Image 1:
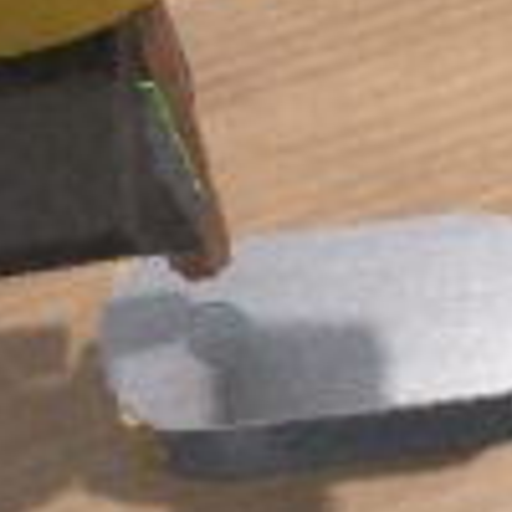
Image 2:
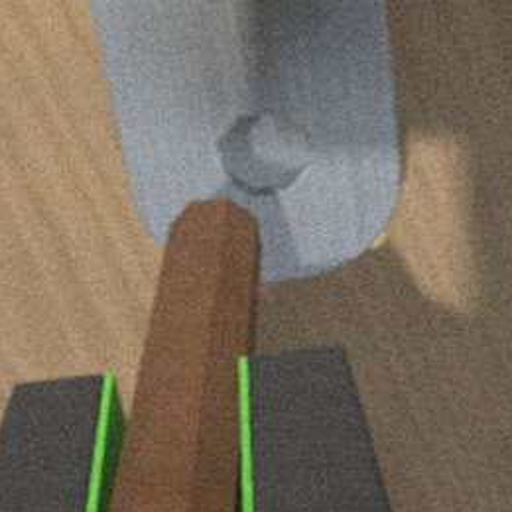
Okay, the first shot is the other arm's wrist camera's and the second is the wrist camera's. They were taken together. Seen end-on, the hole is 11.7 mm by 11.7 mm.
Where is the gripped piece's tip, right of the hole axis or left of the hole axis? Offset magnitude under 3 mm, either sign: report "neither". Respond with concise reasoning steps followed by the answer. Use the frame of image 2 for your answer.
Tip at (216, 235), hole at (264, 155)
Gap along the axis ≈ 19.1 mm
Pushed straight in, it lands at (222, 161)
Its miss has a component of 41.1 px left
Scale that way ≈ 7.28 px/mm
Offset = 41.1 / 7.28 = 5.6 mm
Answer: Left

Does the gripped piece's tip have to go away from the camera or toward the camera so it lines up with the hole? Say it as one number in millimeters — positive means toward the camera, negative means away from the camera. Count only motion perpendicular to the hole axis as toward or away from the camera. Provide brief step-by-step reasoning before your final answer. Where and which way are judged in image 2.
Image 2: tip at (216, 235), hole at (264, 155)
Image 1: tip at (200, 253), hole at (215, 332)
Let g be the gap along the axis, d the offset away from image 2's camera, and s the offset to the right in image 2
s ≈ -5.7 mm
In image 2 it looks 9.7 mm out along the axis: 0.46 g + 0.89 d + 0.04 s = 9.7
In image 1 it looks 0.6 mm across the axis (right is positive): -0.94 d - 0.33 s = 0.6
Solving: g = 18.9 mm, d = 1.4 mm
Answer: +1.4

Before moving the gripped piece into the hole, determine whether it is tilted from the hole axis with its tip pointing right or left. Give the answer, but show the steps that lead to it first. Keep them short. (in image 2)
Tip at (216, 235)
30 mm back along its center line: (190, 424)
If it were straight, that would be at (199, 412)
The difference has a component of 9.3 px left
At about 10.86 px/mm, that's 9.3 / 10.86 = 0.9 mm
Its back end leans asin(0.9 / 30) = 2° that way, so its tip points right
Answer: Right

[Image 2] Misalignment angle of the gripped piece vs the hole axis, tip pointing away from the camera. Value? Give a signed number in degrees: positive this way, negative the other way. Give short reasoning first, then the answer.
If it were straight, the gripped piece would be seen about 32° from end-on
It's seen about 35° from end-on
Its back end leans 35 - 32 = 3° away from the camera, so its tip points toward the camera
Answer: -3

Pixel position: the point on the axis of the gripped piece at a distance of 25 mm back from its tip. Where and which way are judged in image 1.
(173, 170)

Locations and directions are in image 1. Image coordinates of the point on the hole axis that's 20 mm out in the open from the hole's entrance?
(203, 280)

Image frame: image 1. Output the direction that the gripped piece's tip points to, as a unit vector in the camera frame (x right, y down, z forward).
[0.06, 0.51, 0.86]

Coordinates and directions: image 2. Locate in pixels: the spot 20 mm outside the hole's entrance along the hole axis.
(263, 233)

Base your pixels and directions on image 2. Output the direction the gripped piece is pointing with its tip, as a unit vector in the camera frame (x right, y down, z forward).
[0.08, -0.44, 0.90]

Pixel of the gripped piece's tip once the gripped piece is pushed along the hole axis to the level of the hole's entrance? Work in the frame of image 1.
(212, 304)

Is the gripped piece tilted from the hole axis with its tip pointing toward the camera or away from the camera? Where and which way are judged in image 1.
Toward
